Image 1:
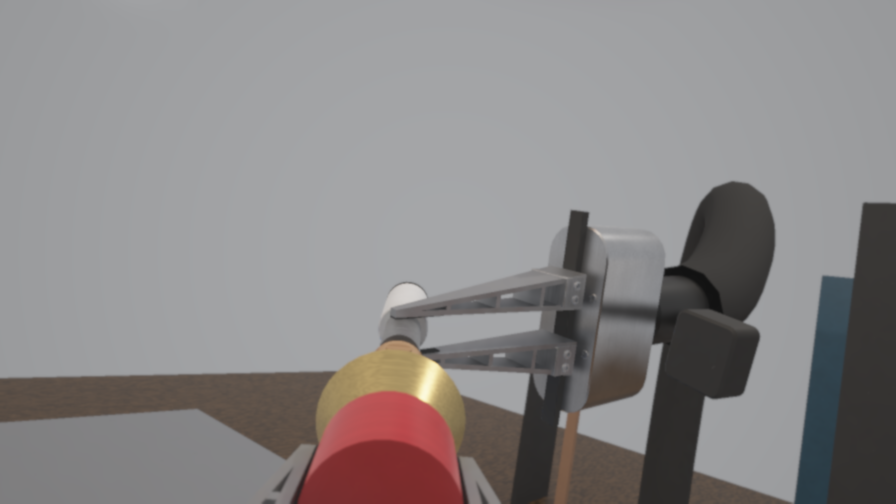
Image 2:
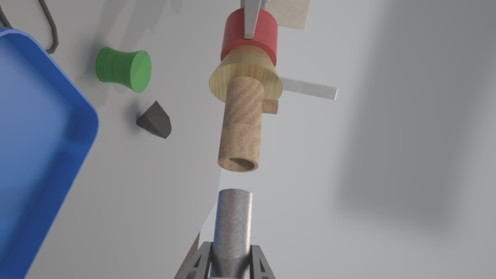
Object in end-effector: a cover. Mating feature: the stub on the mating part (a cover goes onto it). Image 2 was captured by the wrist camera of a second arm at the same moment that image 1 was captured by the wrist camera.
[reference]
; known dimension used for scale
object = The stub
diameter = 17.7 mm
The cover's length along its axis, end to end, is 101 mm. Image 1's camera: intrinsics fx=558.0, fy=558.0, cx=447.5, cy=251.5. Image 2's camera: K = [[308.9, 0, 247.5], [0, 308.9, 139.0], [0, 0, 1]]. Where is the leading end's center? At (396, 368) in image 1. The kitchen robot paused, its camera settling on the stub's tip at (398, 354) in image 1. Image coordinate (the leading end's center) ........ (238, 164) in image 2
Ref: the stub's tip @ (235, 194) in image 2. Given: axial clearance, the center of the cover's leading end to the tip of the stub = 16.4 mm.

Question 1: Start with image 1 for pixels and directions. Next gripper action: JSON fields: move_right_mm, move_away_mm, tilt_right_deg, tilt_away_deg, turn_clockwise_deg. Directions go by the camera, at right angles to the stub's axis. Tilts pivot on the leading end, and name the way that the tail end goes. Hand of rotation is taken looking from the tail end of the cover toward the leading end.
{"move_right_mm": -0.1, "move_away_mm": -0.1, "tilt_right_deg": -1, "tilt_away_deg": 1, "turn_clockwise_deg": 0}
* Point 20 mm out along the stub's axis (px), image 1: (396, 370)
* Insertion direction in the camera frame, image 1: [-0.03, -0.13, 0.99]
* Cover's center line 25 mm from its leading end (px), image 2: (242, 124)
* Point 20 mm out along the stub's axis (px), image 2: (238, 158)
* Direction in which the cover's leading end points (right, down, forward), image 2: [-0.08, 0.89, -0.45]
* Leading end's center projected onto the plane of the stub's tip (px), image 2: (235, 194)
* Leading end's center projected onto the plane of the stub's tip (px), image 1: (399, 354)
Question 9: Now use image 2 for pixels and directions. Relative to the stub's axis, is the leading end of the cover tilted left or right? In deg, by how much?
Left, 0.9 deg
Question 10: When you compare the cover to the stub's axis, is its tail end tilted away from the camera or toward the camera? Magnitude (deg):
Toward, 1.2 deg
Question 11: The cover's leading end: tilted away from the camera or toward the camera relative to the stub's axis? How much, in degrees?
Away, 1.2 deg
